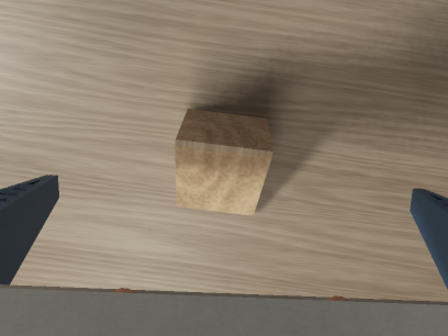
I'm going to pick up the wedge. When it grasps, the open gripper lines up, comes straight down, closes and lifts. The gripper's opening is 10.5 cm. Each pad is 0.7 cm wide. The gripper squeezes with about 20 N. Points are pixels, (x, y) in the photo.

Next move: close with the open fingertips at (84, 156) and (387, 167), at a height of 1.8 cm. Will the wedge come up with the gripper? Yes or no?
Yes
